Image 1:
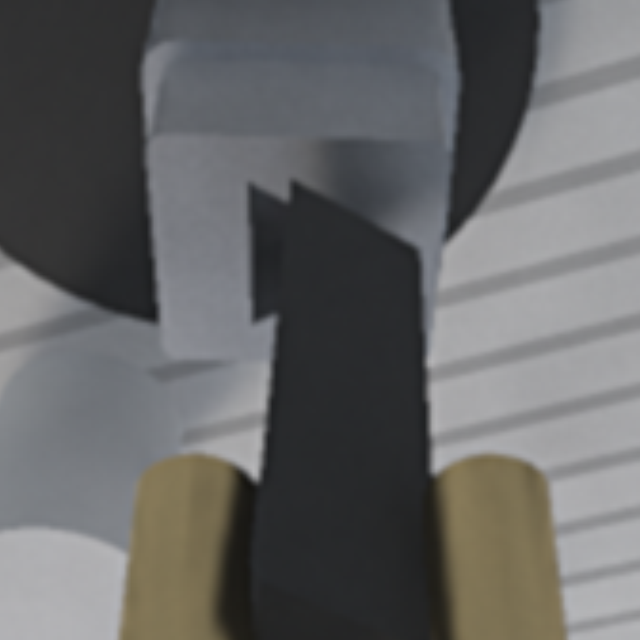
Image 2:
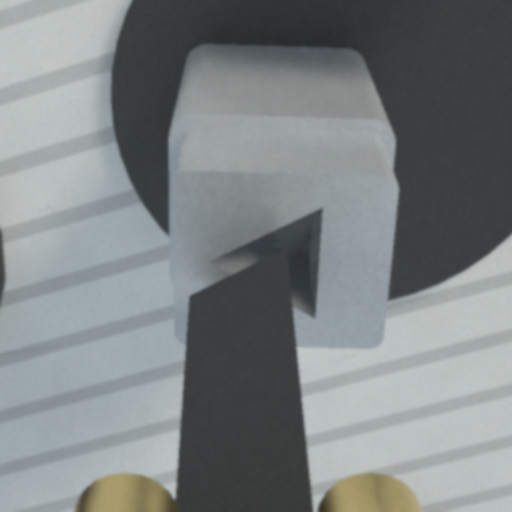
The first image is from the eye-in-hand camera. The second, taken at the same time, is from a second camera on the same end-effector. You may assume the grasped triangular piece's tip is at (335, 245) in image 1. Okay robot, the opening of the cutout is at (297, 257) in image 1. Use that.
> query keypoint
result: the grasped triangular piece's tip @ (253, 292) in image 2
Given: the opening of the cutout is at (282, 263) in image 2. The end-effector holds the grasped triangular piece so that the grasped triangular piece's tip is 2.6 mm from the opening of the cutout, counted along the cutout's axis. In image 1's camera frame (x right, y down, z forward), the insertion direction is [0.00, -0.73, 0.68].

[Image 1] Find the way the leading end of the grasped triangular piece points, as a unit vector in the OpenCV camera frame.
[0.02, -0.68, 0.74]
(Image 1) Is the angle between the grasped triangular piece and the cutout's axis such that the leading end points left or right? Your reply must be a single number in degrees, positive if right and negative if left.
1
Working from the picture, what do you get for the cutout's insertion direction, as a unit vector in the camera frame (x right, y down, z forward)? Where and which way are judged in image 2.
[0.00, -0.38, 0.93]
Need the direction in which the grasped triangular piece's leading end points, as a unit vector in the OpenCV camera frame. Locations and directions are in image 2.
[-0.02, -0.45, 0.89]
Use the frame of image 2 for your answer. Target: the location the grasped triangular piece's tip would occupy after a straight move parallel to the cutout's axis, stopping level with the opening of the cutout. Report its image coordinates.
(253, 282)
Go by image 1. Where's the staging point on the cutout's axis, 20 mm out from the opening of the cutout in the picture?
(293, 372)
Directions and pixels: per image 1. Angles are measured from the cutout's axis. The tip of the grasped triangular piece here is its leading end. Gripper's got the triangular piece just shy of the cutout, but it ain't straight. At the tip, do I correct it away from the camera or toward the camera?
Toward
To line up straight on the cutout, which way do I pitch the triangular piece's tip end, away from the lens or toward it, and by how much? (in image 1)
Toward the lens, 4°
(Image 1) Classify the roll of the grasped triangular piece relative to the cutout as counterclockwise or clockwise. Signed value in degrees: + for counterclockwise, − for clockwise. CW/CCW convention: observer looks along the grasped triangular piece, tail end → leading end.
2
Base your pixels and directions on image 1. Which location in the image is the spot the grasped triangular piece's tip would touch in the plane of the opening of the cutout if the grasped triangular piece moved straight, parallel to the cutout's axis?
(335, 232)
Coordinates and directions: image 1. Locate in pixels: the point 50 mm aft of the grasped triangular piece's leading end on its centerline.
(321, 560)
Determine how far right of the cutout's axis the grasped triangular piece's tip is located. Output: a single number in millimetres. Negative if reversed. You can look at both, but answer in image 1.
4
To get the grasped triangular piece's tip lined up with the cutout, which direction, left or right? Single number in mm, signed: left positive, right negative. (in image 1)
4
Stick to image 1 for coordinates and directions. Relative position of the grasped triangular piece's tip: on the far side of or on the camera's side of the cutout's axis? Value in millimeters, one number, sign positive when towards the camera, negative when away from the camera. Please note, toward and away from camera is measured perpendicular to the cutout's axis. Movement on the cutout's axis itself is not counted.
3
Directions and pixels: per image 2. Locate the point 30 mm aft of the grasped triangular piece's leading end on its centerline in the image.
(259, 456)
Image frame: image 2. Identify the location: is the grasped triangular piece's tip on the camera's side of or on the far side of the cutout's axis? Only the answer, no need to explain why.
far side
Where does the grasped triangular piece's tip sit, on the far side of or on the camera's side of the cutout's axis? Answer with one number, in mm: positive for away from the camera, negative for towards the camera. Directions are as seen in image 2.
3
